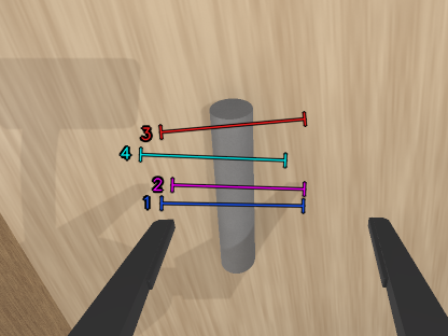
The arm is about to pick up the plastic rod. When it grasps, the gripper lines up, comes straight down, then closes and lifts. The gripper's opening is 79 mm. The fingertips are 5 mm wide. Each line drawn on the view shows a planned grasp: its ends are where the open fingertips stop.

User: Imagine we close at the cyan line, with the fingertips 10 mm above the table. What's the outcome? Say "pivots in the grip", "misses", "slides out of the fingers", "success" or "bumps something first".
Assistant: success
